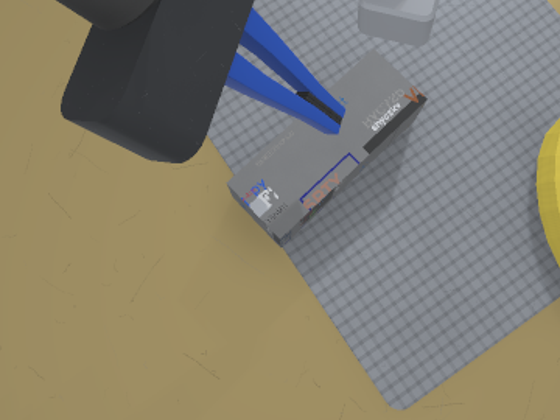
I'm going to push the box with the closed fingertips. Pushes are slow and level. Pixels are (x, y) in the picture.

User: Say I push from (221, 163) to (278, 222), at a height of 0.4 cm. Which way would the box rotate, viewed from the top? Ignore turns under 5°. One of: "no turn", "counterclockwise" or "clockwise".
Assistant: counterclockwise
